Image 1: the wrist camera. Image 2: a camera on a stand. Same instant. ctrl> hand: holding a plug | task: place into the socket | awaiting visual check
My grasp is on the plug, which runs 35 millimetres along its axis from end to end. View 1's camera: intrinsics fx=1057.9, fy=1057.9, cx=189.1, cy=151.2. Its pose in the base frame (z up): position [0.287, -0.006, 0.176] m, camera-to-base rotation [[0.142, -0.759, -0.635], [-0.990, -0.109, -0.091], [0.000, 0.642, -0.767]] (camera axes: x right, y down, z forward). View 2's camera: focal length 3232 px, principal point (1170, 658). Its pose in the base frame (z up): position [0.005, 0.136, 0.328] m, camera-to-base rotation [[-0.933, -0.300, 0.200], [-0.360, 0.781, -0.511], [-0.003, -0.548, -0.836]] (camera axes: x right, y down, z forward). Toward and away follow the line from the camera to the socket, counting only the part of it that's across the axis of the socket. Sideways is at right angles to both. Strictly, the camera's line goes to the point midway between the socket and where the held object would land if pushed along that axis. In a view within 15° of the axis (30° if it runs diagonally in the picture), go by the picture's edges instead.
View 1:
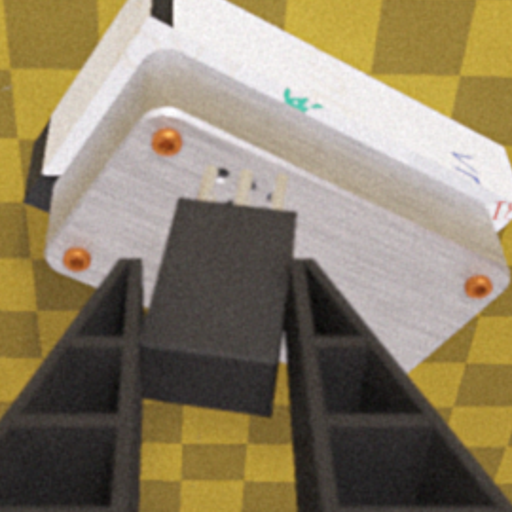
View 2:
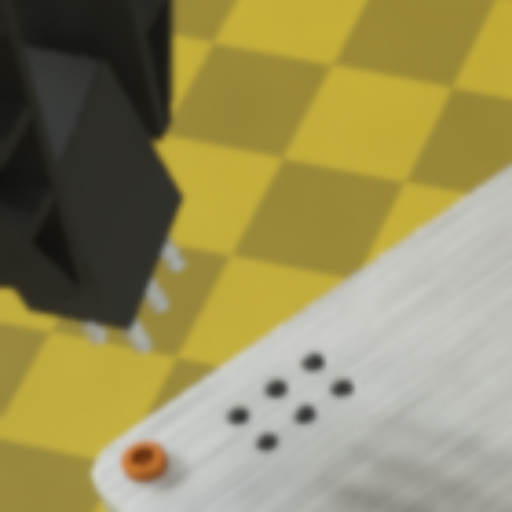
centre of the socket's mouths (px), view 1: (239, 197)
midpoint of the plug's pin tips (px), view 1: (245, 187)
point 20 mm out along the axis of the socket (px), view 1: (244, 288)
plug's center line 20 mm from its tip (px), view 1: (224, 290)
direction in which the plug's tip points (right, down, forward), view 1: [0.17, -0.64, 0.74]
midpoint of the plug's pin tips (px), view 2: (136, 299)
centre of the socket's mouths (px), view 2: (291, 400)
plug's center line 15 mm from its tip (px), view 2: (89, 226)
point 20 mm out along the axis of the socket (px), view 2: (246, 282)
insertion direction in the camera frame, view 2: [0.00, 0.55, 0.84]
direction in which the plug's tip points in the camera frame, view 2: [0.02, 0.40, 0.92]
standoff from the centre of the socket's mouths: 13.4 mm
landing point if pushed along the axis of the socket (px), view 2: (169, 378)
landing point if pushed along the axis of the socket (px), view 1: (241, 129)
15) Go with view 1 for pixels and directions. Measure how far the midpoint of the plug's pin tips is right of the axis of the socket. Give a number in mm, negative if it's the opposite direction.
1.0
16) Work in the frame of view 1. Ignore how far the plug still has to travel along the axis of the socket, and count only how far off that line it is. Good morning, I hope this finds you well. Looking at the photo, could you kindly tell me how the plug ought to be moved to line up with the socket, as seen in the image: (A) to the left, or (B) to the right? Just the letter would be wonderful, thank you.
A
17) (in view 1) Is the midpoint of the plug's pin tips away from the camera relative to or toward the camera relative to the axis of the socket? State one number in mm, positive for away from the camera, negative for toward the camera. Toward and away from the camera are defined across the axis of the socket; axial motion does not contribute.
-14.1
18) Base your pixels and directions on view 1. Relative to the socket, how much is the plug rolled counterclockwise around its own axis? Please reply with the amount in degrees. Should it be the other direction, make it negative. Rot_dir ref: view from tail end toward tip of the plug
31
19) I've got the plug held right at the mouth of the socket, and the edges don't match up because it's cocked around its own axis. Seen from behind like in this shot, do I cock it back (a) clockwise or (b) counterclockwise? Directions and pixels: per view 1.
a
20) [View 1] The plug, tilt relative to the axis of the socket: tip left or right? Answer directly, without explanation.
right
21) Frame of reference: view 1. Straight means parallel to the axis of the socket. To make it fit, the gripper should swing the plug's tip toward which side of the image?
Left
